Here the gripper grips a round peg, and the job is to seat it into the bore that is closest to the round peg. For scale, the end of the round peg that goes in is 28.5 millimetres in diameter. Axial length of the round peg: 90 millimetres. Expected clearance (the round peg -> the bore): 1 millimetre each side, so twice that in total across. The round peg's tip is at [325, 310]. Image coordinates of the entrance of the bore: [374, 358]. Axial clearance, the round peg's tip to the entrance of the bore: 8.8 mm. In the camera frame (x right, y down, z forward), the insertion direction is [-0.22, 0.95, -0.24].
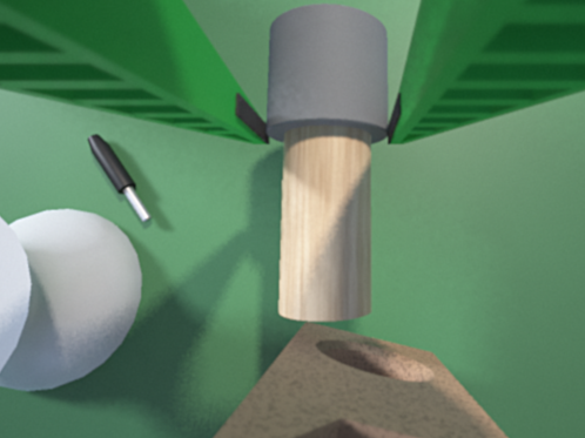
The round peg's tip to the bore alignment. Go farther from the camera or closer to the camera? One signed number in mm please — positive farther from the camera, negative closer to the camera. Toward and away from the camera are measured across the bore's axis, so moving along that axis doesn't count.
-5.2
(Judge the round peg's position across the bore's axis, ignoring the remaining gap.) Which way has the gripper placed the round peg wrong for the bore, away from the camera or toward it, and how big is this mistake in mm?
Away from the camera, 5.2 mm.
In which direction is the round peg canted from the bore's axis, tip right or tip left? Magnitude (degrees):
13 deg right
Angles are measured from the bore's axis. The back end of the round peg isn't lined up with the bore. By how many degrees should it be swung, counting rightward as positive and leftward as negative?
+13°
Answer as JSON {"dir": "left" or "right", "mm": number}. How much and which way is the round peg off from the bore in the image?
{"dir": "left", "mm": 17.1}
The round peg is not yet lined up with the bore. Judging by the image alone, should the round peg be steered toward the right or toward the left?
Toward the right
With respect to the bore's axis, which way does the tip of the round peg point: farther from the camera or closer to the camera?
Farther
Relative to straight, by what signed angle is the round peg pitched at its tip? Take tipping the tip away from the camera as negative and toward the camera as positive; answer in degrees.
-6°
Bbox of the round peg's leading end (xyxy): [279, 301, 371, 321]
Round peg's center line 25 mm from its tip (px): [326, 228]
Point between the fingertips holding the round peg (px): [328, 136]
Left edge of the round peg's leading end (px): [280, 309]
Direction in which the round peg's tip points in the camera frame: [0.00, 0.99, -0.15]
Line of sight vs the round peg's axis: 78 deg
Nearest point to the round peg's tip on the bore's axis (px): [380, 326]
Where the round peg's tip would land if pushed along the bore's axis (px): [318, 340]
